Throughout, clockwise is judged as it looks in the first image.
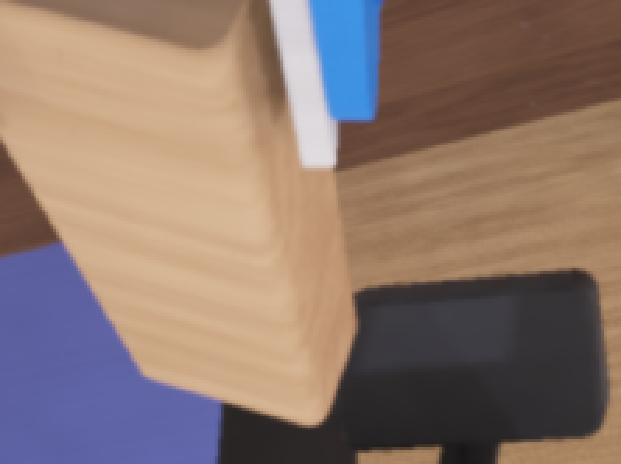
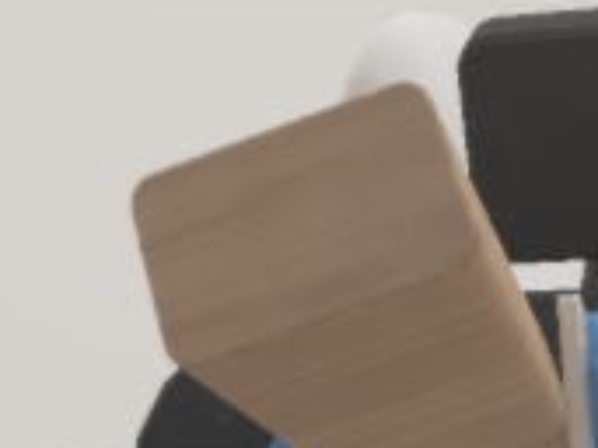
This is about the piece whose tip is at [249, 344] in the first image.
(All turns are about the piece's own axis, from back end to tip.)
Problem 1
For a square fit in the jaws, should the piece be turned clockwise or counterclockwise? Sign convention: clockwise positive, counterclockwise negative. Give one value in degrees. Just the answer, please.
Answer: -16.6
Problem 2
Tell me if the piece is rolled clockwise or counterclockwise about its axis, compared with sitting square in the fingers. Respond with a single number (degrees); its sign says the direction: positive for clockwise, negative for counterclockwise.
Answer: 16.6
